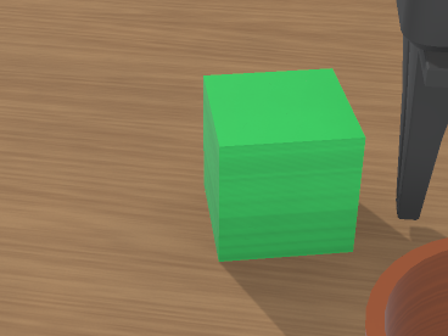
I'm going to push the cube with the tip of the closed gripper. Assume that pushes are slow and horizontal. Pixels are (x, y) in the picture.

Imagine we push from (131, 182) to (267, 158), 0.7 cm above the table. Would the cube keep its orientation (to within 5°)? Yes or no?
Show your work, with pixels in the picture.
In the picture, it goes mostly right.
The center of mass is at (277, 162). Projected to the push's height, it's at (275, 200).
The push's line passes above the center of mass.
Pushing right, above the center of mass, turns it clockwise.
Answer: No
